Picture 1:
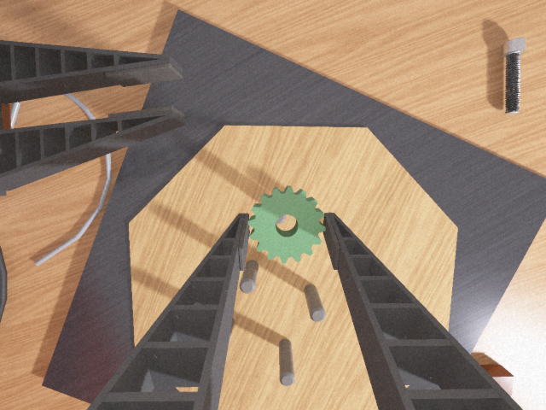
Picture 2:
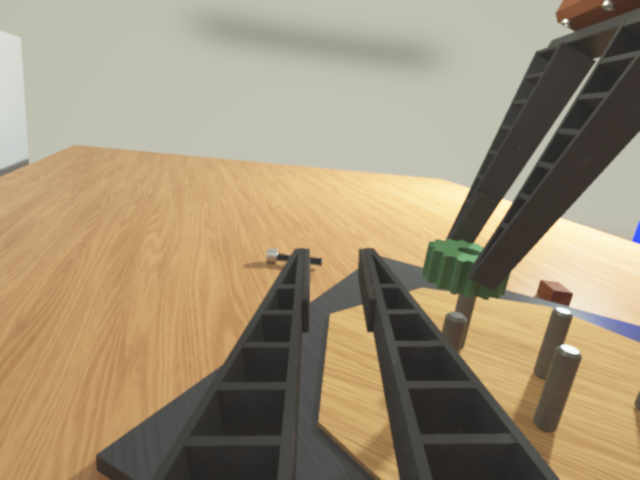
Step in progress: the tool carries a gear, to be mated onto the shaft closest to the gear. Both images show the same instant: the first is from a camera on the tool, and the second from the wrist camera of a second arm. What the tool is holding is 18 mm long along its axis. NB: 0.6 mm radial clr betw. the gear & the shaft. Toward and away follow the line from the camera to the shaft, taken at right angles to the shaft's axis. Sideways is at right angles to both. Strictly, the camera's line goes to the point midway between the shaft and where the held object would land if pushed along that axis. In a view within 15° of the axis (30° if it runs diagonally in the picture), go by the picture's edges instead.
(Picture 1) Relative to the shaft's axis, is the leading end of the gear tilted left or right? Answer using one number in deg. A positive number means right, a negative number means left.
0
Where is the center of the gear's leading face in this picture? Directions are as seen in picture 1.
(285, 220)
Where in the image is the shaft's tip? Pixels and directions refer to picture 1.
(278, 216)
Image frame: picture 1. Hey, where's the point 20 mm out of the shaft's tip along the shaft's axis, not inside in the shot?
(278, 221)
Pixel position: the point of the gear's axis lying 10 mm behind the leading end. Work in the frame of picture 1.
(286, 223)
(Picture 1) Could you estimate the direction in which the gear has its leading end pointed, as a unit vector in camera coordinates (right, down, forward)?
[-0.01, -0.13, 0.99]
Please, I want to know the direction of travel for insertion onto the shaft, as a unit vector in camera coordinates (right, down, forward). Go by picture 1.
[-0.01, -0.12, 0.99]
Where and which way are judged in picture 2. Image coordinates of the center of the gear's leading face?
(462, 282)
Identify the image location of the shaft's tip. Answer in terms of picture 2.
(456, 314)
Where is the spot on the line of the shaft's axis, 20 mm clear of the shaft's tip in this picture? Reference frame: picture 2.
(465, 281)
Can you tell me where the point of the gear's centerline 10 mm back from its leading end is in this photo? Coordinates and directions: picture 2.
(466, 265)
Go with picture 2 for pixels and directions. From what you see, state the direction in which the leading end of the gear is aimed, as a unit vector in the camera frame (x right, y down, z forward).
[-0.13, 0.95, 0.29]
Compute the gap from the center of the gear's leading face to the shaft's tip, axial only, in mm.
17.4 mm
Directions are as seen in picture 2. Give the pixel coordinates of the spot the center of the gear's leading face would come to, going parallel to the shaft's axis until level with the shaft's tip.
(455, 311)
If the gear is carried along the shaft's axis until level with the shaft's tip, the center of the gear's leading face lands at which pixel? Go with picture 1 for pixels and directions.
(284, 216)
